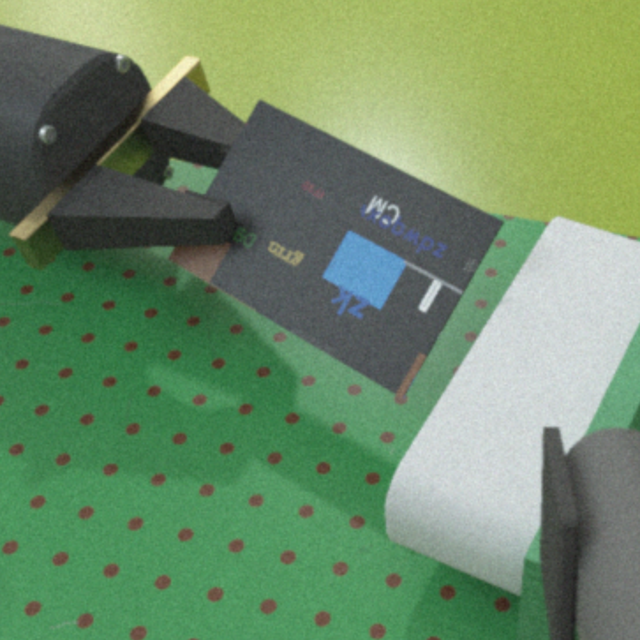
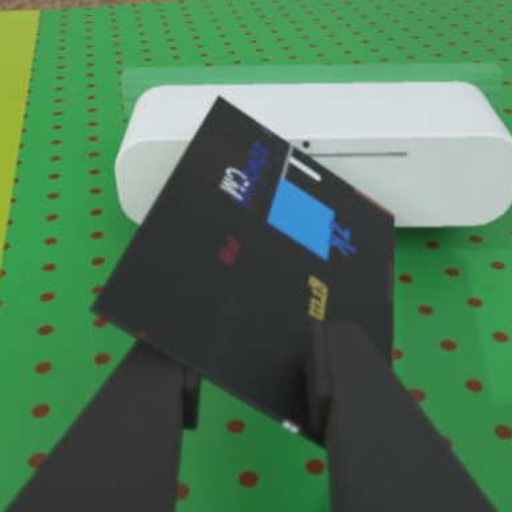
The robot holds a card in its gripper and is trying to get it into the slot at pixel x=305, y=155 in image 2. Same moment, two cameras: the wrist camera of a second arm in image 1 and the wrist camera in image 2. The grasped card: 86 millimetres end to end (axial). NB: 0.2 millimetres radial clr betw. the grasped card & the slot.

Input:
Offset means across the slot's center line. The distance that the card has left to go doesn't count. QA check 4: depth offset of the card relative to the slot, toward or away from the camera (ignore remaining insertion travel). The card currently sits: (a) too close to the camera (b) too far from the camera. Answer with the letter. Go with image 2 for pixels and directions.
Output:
a
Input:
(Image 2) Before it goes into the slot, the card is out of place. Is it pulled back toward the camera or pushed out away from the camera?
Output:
Pulled back
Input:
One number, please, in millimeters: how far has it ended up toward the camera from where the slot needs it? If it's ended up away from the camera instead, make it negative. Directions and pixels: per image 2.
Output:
+5 mm
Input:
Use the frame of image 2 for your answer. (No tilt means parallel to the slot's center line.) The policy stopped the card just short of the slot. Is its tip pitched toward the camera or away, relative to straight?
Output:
Its tip is pitched away from the camera.
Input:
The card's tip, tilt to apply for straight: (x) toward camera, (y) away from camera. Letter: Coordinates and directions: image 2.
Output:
x
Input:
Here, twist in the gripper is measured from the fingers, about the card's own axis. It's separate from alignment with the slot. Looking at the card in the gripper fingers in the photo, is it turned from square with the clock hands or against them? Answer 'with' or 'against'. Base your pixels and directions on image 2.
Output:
with
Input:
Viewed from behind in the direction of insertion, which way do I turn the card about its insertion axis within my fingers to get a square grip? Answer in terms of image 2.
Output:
Anticlockwise
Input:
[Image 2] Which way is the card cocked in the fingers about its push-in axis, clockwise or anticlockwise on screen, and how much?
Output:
clockwise, 30°
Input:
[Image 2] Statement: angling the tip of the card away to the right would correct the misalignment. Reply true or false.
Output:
false
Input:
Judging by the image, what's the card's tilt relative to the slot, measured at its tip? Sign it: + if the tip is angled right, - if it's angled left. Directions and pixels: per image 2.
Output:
9°
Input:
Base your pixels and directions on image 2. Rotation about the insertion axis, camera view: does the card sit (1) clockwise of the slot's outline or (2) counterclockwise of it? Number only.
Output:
1
